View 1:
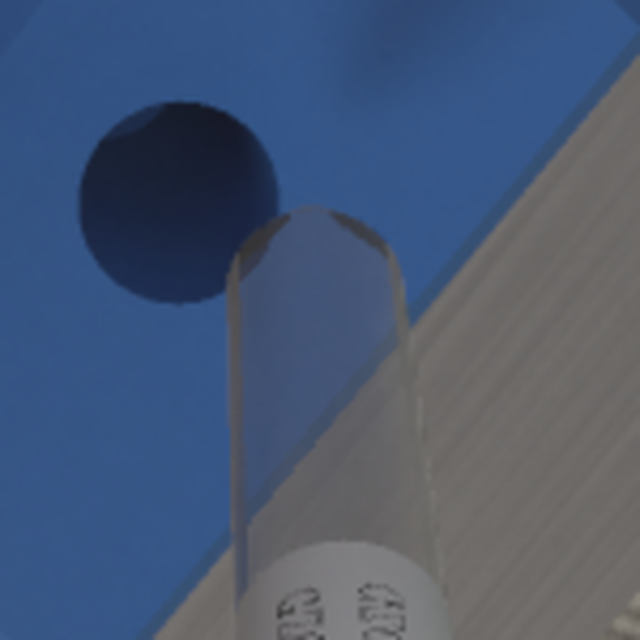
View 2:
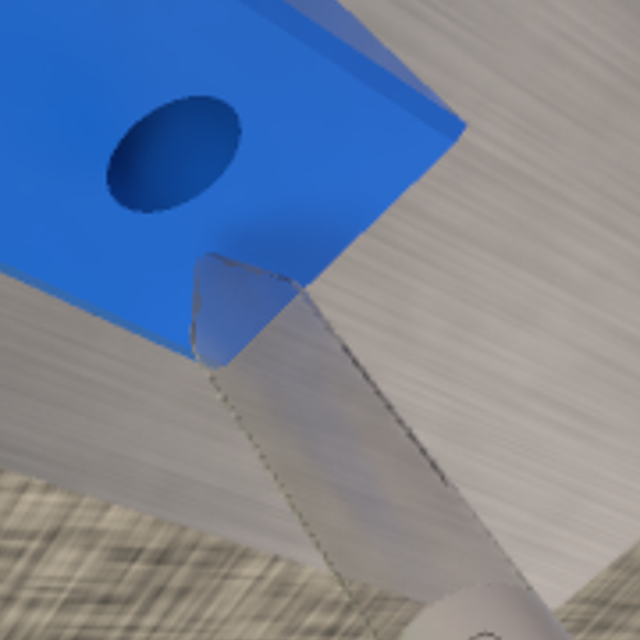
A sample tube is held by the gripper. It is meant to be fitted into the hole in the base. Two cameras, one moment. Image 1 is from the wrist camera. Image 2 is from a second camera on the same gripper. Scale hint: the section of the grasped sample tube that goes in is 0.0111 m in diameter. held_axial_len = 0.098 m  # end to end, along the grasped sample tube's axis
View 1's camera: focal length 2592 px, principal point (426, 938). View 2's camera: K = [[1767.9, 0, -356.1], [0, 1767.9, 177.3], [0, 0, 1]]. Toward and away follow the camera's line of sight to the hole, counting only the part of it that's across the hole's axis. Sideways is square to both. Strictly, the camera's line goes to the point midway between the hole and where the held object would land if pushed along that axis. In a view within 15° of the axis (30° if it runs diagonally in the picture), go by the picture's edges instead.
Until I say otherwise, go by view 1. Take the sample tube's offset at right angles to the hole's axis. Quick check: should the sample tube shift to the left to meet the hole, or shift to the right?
It should shift to the left.

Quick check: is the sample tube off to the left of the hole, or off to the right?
It's off to the right.

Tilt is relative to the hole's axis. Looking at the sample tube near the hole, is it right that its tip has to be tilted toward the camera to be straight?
No

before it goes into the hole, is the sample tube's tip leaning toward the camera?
yes

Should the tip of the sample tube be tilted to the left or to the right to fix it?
The tip should be tilted to the left.
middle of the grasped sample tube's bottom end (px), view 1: (310, 223)
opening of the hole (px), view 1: (179, 204)
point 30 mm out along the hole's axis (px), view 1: (258, 351)
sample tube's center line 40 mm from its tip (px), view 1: (335, 549)
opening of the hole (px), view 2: (174, 155)
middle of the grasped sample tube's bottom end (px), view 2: (208, 264)
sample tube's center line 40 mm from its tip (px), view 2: (415, 561)
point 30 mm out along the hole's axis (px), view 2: (355, 377)
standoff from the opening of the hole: 7.6 mm
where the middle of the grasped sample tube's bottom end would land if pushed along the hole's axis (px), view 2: (169, 213)
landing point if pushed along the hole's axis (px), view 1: (288, 191)

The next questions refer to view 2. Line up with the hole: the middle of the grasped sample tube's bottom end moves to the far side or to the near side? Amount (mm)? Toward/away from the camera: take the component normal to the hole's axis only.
near side, 6.5 mm

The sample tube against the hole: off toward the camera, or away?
away

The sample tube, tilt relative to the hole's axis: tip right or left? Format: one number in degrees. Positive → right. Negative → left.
2
